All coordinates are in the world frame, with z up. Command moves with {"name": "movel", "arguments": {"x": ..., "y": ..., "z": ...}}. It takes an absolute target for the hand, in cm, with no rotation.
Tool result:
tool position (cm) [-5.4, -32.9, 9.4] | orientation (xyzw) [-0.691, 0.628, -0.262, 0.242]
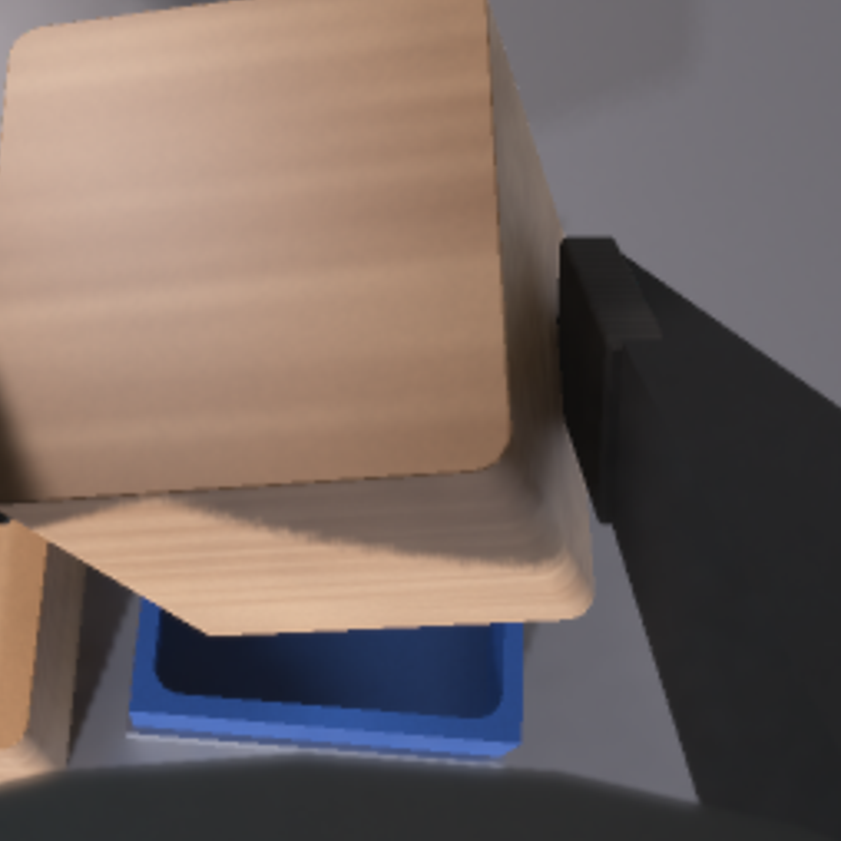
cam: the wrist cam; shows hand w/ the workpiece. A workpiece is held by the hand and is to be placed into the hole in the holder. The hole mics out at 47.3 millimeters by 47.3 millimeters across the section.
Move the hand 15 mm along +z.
{"name": "movel", "arguments": {"x": -5.4, "y": -32.9, "z": 10.9}}
